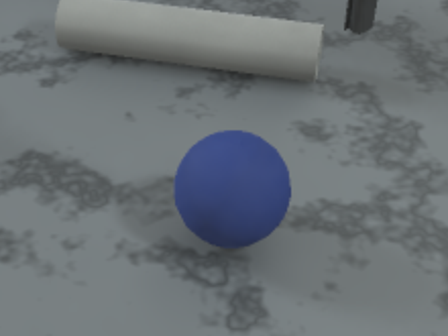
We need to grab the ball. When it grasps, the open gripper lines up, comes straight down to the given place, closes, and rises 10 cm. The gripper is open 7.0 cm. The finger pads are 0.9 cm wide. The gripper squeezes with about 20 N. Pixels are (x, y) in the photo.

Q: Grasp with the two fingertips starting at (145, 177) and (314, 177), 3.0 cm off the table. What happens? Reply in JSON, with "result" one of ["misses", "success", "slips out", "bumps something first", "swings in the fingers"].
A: {"result": "success"}
